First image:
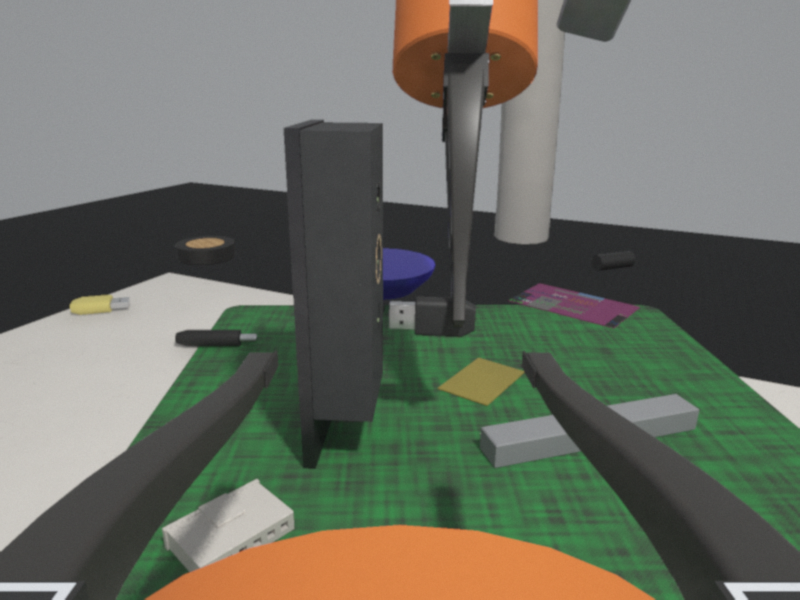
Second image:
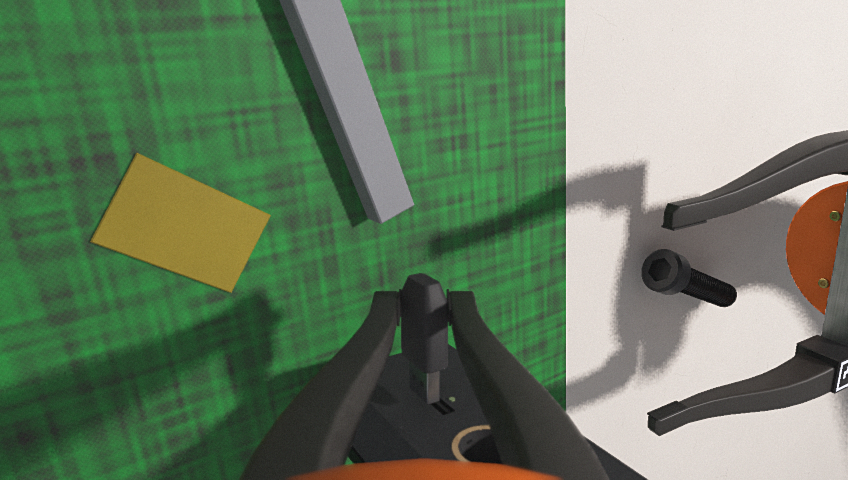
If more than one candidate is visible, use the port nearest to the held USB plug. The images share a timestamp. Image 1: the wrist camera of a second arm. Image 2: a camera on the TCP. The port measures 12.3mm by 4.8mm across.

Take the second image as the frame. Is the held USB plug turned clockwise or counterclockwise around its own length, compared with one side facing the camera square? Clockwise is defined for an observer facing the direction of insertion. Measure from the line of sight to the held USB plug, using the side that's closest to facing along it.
counterclockwise
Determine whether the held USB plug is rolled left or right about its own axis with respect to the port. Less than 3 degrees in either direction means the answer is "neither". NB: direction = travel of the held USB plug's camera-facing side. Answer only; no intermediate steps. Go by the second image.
neither
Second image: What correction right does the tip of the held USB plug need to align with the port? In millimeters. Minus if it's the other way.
+4.9
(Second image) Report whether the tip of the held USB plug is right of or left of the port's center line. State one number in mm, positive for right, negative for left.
-4.9
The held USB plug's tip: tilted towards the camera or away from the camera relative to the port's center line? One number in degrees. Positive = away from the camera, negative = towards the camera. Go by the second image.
0
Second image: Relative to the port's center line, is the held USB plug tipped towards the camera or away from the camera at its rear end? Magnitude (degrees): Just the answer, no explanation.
0 degrees
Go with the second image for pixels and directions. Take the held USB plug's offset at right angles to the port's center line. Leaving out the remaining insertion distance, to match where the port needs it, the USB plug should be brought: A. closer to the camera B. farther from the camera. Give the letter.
B
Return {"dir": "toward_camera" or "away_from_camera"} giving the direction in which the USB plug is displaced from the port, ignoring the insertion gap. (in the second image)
{"dir": "toward_camera"}
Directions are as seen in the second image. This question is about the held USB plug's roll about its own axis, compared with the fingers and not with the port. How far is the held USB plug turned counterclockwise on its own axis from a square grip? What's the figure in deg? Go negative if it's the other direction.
+31
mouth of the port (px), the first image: [378, 315]
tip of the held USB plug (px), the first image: [389, 314]
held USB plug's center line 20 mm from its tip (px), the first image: [432, 316]
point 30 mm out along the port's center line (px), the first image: [445, 318]
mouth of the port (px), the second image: [439, 404]
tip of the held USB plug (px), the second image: [424, 394]
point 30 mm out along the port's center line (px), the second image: [439, 319]
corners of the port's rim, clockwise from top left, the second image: [423, 397], [435, 393], [455, 410], [443, 415]
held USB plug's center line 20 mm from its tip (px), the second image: [423, 337]
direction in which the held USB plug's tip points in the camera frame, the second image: [0.00, 0.96, 0.26]
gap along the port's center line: 4.4 mm
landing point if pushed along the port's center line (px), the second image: [424, 406]
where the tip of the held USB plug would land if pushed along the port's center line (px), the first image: [380, 314]
